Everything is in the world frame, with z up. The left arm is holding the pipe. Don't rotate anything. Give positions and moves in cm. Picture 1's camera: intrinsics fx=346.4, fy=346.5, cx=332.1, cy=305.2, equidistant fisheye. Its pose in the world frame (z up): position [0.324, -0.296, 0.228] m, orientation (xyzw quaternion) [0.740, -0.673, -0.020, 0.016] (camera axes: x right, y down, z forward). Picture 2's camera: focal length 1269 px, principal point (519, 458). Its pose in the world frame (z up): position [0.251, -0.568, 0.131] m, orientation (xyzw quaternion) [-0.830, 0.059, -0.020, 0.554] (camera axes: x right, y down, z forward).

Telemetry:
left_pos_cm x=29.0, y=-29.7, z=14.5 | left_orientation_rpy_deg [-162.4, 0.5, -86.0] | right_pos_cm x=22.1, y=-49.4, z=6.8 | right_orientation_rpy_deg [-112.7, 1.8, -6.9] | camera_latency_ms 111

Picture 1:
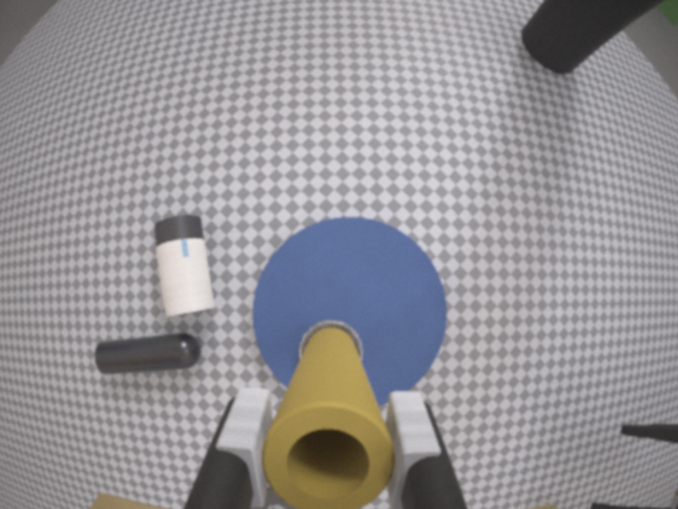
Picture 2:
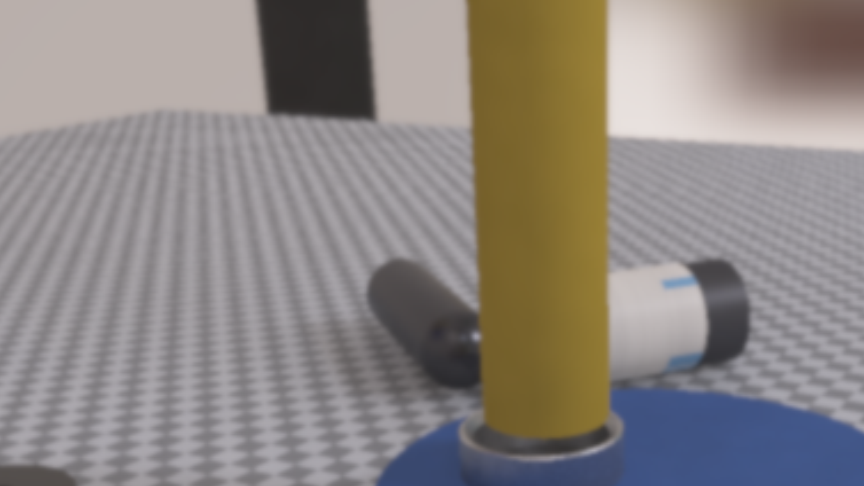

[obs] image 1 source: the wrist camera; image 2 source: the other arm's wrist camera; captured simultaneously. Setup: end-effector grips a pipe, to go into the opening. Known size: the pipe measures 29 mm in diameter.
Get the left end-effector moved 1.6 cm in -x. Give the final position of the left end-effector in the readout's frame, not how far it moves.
x=27.4, y=-29.7, z=14.5
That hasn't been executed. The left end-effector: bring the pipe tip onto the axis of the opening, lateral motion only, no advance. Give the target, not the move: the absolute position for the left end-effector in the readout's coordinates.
x=28.9, y=-29.7, z=14.5
